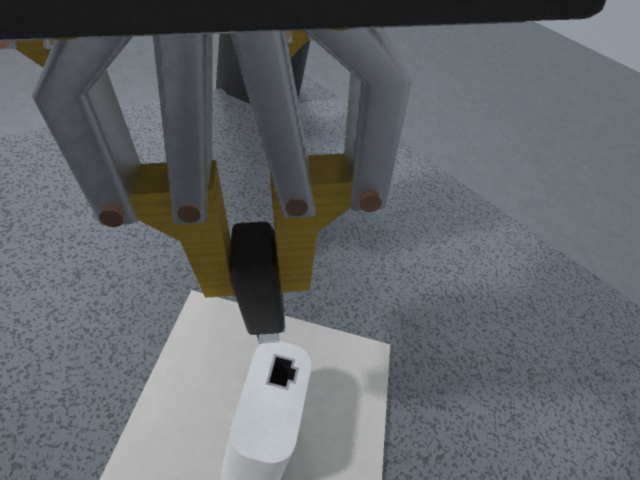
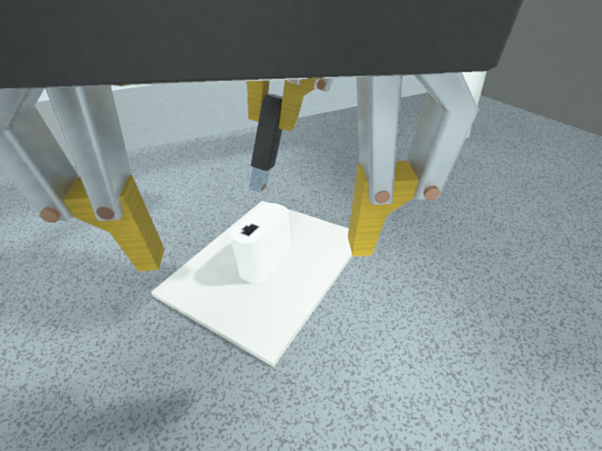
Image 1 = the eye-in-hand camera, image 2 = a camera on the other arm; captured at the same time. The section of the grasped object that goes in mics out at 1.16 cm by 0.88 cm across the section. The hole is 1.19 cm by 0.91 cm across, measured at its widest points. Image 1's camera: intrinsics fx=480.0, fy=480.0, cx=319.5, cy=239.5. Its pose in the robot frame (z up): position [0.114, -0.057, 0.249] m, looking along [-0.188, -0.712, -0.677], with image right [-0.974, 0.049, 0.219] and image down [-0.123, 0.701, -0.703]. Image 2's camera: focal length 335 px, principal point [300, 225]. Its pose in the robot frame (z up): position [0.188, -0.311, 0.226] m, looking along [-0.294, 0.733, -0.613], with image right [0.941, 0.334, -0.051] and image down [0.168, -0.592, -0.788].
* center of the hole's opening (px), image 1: [280, 371]
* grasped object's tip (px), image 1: [268, 326]
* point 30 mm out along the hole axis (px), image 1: [295, 326]
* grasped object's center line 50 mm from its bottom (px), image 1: [254, 257]
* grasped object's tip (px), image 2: [258, 188]
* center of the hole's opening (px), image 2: [250, 229]
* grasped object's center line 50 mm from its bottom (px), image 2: [274, 107]
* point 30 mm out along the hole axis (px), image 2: [243, 193]
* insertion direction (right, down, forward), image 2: [0.05, 0.79, 0.61]
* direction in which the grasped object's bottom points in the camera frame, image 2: [-0.23, 0.87, 0.43]
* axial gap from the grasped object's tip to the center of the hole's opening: 33.1 mm
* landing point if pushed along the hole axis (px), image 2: [264, 229]
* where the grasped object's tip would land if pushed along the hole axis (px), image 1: [256, 377]

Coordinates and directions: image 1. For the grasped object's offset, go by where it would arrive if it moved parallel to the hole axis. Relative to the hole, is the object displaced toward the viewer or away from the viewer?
Toward the viewer

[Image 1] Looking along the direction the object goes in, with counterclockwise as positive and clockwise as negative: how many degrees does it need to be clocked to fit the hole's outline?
-16.3°

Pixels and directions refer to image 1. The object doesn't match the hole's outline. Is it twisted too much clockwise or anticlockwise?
anticlockwise

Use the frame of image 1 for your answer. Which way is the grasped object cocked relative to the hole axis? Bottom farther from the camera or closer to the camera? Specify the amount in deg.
farther, 18.5 degrees

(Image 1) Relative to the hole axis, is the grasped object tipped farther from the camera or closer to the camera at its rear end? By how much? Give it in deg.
closer, 18.5 degrees

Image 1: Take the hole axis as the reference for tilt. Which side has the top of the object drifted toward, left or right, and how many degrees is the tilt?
Left, 7.8°

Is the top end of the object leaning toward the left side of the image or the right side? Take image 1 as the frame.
Left side

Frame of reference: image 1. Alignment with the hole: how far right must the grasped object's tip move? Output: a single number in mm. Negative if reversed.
8.6

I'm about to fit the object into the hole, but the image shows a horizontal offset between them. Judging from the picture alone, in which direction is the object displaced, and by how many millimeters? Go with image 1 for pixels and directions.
Left, 8.6 mm.

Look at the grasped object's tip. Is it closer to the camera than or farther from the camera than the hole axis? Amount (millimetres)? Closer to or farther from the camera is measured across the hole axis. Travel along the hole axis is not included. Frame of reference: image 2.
closer, 2.3 mm
